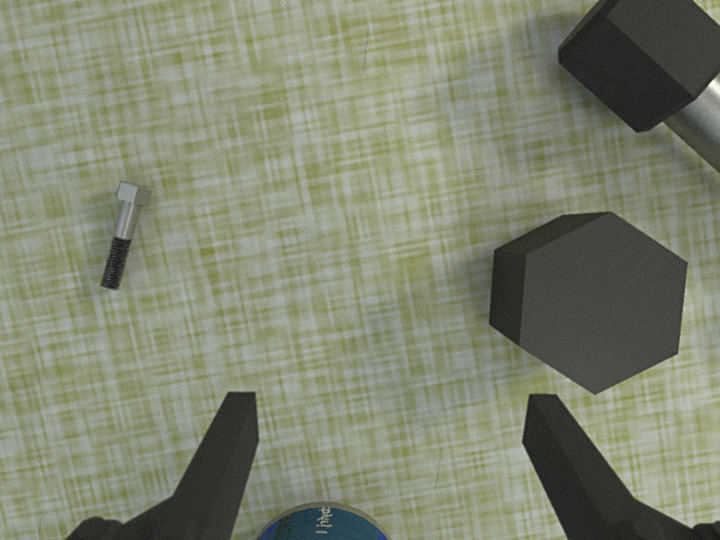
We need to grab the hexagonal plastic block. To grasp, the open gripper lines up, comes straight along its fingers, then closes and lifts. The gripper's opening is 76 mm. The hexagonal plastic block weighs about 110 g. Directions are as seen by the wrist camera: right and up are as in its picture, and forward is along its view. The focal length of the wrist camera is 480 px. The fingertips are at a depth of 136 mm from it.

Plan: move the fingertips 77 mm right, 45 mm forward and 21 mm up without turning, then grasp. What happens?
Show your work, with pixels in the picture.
Open fingertips: [487, 325] and [688, 326]
Their height above the table: 37 mm
Way in: clear.
The fingers overlap it by 7 mm from their tips.
Width at the pads: 59 mm
Once gripped, the pads press on it head-on.
Weight: about 110 g
Center of mass: [577, 296]
The pads can hold that.
Answer: It's held firmly, and lifts cleanly.
